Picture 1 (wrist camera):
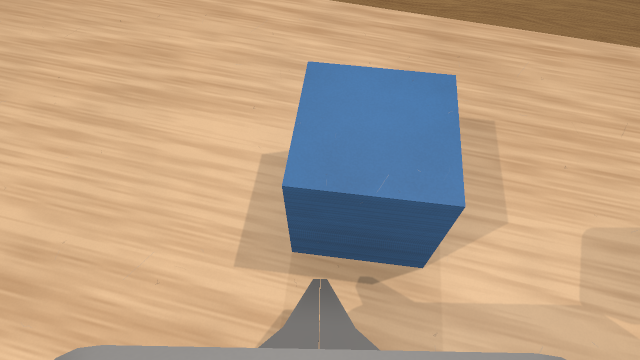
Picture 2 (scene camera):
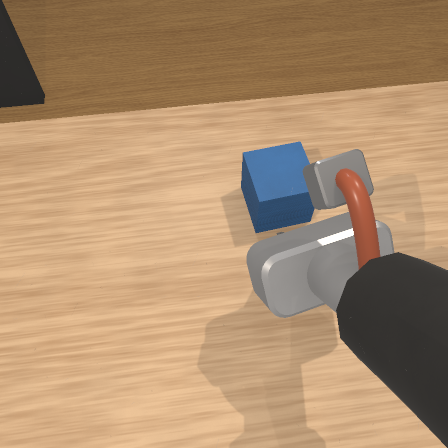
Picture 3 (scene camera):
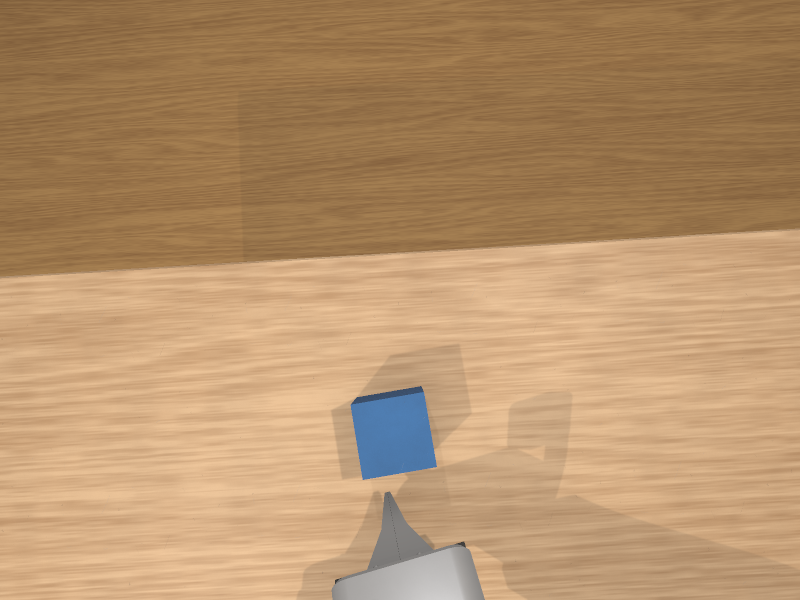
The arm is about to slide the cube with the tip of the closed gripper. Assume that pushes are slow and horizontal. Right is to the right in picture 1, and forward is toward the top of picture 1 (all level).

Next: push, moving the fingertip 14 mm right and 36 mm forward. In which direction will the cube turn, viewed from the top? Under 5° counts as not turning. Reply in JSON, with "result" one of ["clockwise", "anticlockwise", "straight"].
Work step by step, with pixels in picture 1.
The push goes from [320, 283] to [353, 200].
In picture 1, it goes mostly up.
The center of mass is at [368, 169].
The push's line passes through the center of mass.
Pushing up, through the center of mass, slides it with almost no turn.
Answer: {"result": "straight"}

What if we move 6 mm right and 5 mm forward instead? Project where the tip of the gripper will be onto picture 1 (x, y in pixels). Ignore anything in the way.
[334, 271]

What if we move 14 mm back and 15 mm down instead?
[319, 330]
